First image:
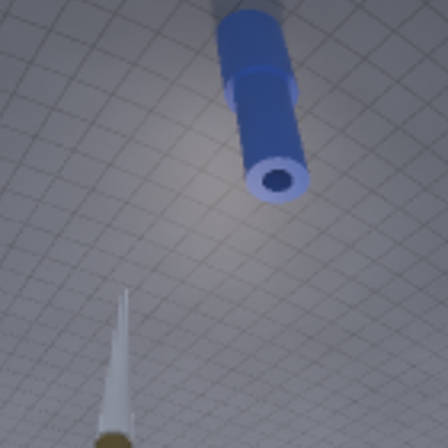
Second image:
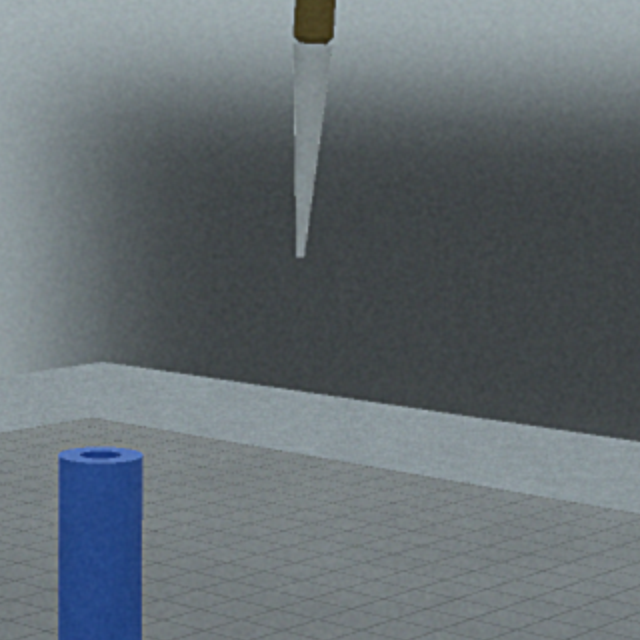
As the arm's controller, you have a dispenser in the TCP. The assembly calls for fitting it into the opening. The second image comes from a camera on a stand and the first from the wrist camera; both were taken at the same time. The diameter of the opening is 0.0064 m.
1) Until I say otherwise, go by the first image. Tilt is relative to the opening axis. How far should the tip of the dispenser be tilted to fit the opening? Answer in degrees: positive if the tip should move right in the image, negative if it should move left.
-2°

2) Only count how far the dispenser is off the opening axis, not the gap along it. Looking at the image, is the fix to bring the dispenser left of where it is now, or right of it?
The fix is to bring it right.
